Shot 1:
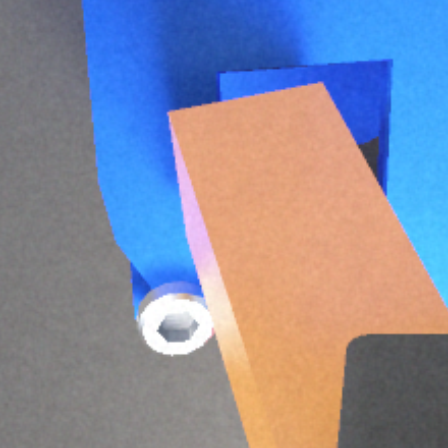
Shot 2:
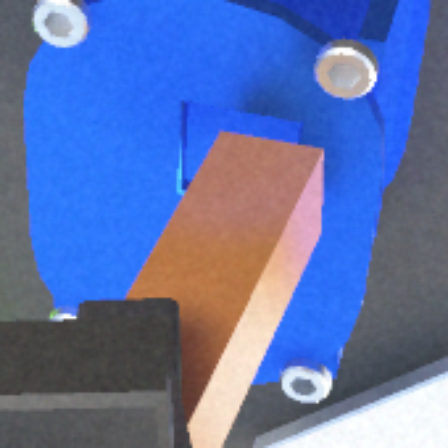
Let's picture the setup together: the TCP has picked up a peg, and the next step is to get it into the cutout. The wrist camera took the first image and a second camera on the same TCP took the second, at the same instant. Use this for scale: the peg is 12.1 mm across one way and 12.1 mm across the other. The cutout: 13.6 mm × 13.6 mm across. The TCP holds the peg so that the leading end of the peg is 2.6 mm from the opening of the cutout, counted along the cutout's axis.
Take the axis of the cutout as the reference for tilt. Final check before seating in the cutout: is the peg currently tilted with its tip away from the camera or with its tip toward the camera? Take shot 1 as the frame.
It is tilted with its tip 3° toward the camera.
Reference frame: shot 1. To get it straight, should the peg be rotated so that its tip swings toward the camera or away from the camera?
Away from the camera
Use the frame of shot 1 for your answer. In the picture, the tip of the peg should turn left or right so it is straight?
right
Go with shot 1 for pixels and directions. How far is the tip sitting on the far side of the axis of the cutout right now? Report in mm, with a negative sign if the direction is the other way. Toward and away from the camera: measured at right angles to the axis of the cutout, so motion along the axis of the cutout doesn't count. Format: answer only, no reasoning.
-1.3
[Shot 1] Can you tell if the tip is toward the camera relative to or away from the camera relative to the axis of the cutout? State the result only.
toward
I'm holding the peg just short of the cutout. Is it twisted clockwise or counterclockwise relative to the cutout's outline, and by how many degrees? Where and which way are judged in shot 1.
Counterclockwise, 5 degrees.
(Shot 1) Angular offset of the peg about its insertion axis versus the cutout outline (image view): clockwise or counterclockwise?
counterclockwise
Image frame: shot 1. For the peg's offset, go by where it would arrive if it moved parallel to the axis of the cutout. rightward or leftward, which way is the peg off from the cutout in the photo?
leftward
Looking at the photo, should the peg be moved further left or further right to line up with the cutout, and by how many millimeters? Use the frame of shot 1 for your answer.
Further right, 4.5 mm
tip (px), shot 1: (253, 161)
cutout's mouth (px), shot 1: (305, 142)
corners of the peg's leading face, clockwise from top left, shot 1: (167, 111), (322, 82), (330, 206), (186, 238)
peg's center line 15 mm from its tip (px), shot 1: (301, 277)
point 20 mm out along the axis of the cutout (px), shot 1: (356, 290)
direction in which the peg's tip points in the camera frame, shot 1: [-0.32, -0.49, 0.81]
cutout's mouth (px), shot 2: (237, 159)
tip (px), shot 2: (271, 182)
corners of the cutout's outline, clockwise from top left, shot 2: (183, 102), (299, 124), (290, 213), (180, 191)
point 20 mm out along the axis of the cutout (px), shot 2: (193, 274)
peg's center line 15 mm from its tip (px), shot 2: (229, 263)
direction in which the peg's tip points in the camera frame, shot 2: [0.38, -0.65, 0.65]
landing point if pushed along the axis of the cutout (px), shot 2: (276, 168)
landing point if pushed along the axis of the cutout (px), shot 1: (249, 144)
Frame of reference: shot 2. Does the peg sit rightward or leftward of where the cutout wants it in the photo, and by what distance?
Rightward, 4.6 mm
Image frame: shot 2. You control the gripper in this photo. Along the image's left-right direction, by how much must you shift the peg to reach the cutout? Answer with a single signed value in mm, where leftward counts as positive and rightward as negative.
+4.6 mm
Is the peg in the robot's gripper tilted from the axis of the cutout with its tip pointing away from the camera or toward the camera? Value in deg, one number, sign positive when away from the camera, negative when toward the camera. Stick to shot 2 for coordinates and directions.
1
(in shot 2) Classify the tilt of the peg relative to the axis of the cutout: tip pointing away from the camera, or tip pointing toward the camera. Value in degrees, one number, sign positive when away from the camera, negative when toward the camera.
1
